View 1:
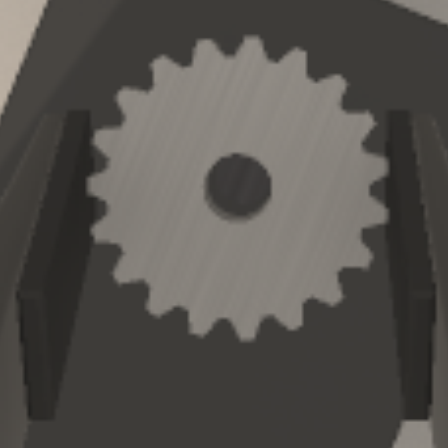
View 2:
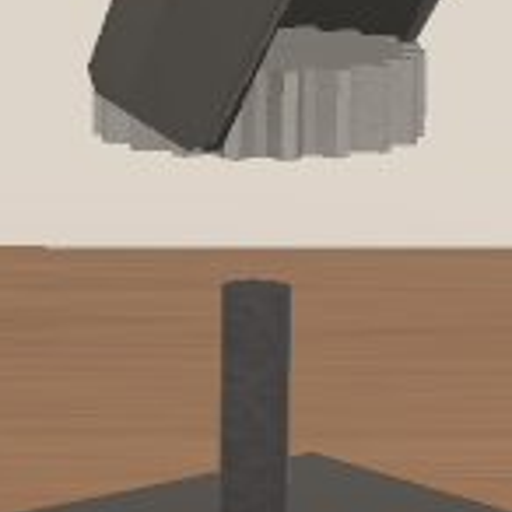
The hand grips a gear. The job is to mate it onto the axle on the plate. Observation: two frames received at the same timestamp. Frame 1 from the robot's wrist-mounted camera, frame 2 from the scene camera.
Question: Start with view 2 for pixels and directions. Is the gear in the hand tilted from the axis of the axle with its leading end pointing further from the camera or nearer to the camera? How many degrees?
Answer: Nearer, 0.1 degrees
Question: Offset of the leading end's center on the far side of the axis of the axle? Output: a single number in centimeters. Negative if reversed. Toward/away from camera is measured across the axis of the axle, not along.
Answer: 0.00
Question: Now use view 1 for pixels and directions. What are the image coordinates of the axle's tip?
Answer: [244, 175]
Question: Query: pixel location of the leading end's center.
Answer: [240, 183]
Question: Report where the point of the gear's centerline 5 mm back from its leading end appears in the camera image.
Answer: [238, 186]
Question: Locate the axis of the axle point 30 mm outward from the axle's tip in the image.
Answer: [235, 192]
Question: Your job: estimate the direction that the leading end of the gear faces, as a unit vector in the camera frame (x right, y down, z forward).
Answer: [0.00, -0.01, 1.00]
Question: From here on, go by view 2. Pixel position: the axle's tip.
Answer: [256, 286]
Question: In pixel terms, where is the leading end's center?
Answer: [258, 132]
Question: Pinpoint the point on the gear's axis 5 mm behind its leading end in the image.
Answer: [259, 81]
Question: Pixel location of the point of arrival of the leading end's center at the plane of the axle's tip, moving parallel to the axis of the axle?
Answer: [256, 286]
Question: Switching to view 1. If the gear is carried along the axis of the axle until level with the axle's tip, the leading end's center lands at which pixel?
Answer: [244, 175]
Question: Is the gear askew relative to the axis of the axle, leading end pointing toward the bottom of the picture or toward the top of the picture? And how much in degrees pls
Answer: 0.0 degrees
